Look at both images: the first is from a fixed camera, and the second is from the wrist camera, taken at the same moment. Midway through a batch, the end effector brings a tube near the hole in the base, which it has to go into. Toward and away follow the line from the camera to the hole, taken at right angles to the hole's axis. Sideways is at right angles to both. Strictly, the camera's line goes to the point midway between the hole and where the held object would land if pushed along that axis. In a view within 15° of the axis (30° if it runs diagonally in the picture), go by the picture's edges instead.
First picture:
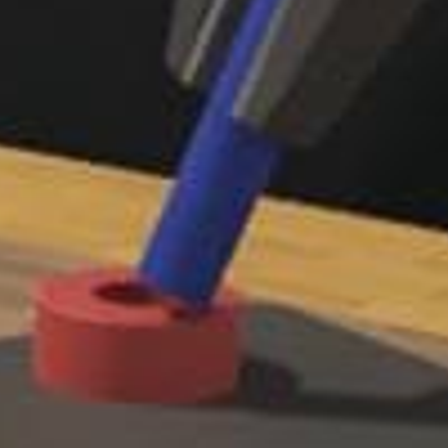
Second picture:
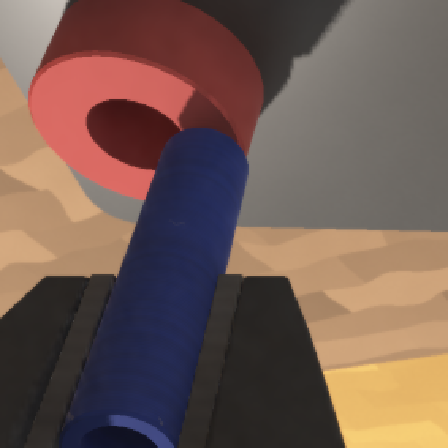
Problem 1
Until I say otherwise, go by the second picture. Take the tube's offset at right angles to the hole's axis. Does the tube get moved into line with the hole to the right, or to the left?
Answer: left
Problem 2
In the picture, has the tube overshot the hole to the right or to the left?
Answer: It has overshot to the right.
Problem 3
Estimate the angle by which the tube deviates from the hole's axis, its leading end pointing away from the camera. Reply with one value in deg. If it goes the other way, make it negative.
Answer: 20
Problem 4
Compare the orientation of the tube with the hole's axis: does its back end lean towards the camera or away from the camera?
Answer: towards
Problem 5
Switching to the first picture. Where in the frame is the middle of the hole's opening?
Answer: (138, 293)
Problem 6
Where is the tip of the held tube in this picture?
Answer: (173, 287)
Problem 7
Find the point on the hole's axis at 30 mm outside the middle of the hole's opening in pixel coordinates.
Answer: (152, 55)
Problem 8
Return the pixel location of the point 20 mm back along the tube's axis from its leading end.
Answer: (240, 137)
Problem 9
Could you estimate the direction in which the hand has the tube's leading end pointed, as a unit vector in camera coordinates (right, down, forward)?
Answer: [-0.35, 0.88, 0.32]
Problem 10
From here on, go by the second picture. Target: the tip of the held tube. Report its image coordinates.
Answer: (205, 166)
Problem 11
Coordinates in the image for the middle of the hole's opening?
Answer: (136, 136)
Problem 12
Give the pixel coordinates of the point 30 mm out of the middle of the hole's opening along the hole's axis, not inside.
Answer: (54, 351)
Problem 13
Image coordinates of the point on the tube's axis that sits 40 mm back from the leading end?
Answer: (135, 403)
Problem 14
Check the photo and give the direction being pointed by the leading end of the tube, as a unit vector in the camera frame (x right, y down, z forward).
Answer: [0.00, -0.64, 0.76]
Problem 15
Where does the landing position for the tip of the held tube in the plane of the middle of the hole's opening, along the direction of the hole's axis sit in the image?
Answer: (211, 145)
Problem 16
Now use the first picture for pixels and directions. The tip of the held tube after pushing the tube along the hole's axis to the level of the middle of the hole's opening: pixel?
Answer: (171, 313)
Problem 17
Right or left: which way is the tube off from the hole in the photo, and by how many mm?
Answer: Right, 4 mm
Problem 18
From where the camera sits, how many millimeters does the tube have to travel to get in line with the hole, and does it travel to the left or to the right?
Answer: 4 mm, to the left
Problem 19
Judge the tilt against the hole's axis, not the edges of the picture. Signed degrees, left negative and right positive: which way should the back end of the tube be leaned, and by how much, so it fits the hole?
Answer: -20°
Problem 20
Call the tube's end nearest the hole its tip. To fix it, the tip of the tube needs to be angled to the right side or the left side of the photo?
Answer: It needs to be angled to the right side.
